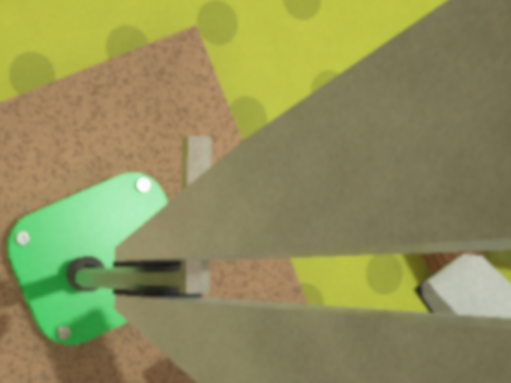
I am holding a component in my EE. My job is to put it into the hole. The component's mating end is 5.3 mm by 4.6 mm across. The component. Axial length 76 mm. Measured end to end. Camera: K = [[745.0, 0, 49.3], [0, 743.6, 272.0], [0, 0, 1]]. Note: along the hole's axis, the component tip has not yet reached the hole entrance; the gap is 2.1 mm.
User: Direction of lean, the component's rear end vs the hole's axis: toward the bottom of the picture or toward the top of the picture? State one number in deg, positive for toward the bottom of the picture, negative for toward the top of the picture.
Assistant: 0
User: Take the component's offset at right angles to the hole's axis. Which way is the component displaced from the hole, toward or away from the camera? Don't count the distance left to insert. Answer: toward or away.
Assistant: toward
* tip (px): (83, 277)
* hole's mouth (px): (89, 273)
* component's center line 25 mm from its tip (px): (111, 278)
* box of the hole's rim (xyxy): [80, 264, 99, 283]
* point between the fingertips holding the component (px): (139, 278)
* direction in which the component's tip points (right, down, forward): [-0.23, 0.00, 0.97]
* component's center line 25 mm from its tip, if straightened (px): (111, 278)
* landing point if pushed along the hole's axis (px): (81, 277)
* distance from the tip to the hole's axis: 2.8 mm
